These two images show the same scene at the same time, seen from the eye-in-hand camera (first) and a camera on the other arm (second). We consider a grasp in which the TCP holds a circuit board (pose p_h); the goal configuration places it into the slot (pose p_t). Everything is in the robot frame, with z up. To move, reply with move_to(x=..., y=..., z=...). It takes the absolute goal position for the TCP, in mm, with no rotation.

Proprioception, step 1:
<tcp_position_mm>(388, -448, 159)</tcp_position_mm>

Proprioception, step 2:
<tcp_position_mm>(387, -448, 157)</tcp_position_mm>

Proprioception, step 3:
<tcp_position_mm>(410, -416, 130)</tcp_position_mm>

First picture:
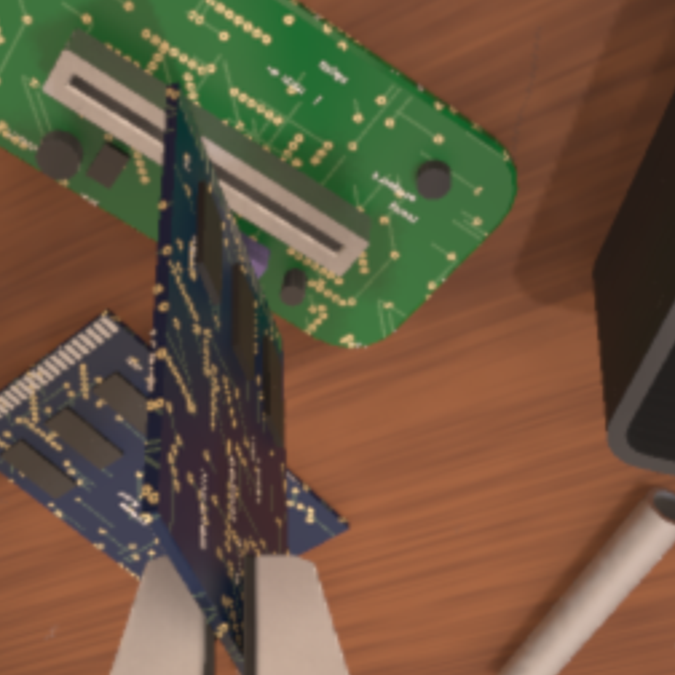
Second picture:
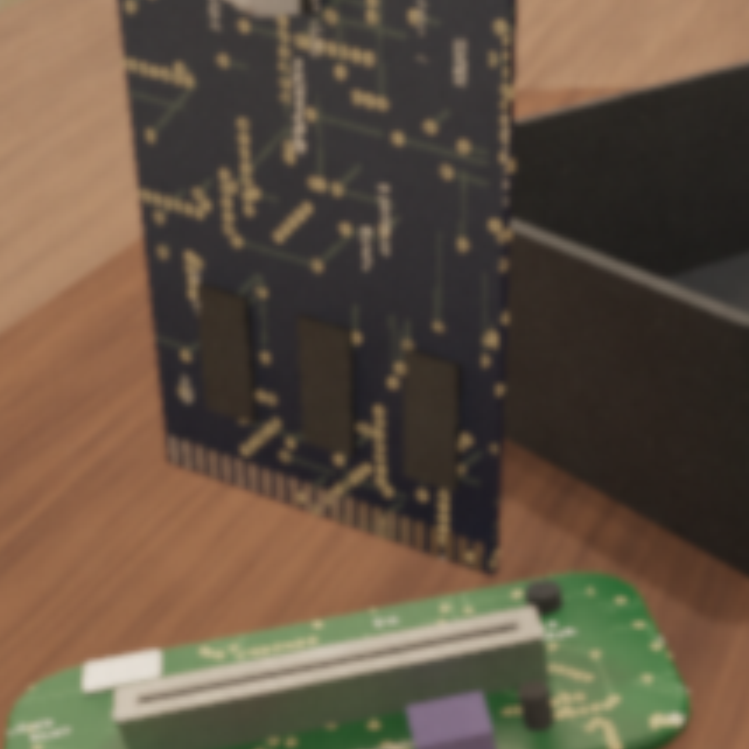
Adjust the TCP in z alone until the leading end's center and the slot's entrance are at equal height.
move_to(x=410, y=-416, z=113)
